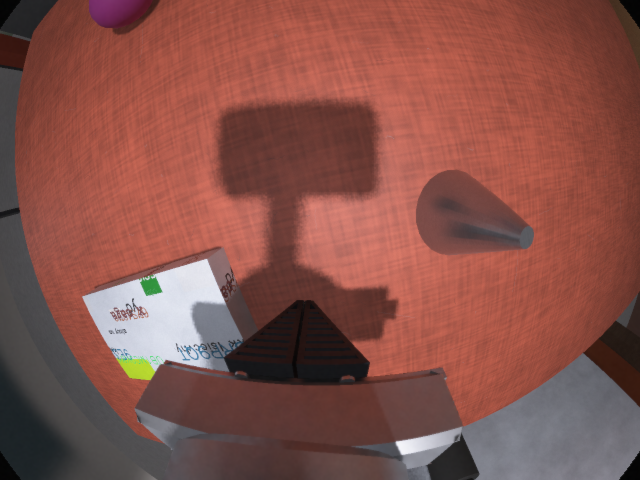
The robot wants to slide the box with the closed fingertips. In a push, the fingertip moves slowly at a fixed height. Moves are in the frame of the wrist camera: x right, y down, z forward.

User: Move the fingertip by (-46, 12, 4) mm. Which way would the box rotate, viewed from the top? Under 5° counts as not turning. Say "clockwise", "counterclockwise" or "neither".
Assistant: neither

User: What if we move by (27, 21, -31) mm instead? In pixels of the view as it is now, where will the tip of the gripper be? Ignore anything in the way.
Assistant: (366, 372)
